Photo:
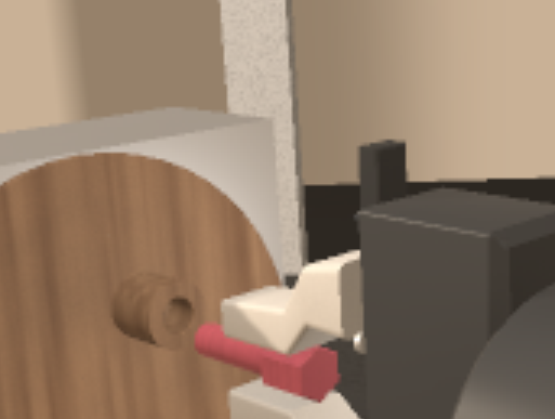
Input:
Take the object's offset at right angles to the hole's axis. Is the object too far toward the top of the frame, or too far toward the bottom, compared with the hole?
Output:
Too far toward the bottom
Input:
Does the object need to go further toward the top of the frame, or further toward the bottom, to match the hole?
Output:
Further toward the top
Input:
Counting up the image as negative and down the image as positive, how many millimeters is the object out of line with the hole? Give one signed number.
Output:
+4 mm
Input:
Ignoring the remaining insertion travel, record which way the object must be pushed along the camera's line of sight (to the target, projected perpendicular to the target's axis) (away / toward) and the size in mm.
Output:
Toward, 4 mm
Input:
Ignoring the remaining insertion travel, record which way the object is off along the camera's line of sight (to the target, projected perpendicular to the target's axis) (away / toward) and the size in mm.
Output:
Away, 4 mm
